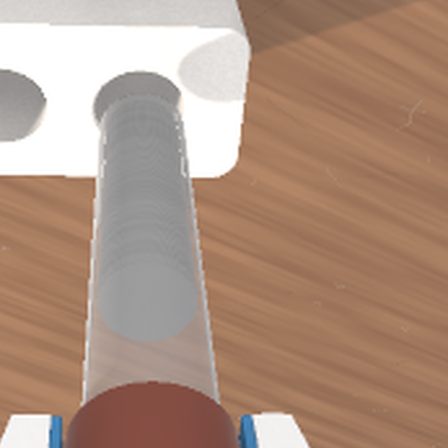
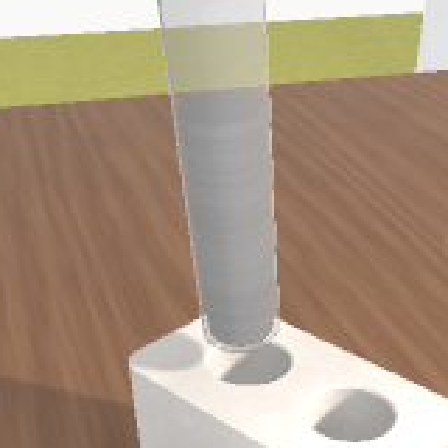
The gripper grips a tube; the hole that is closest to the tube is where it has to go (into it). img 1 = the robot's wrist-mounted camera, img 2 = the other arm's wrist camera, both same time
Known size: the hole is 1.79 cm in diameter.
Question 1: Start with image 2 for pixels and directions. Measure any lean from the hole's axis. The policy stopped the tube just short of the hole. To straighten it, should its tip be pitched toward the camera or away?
Its tip should be pitched toward the camera.
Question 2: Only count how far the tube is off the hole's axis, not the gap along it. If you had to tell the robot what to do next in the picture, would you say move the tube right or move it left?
I'd say move it right.
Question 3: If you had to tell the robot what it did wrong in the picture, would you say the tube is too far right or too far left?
I'd say it's too far left.
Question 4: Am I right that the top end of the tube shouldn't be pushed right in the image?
No
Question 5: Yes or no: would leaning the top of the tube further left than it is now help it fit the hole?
no
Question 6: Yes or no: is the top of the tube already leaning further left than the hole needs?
yes
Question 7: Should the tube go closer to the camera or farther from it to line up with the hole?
Farther
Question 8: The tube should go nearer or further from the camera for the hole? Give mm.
Further, 1.5 mm.
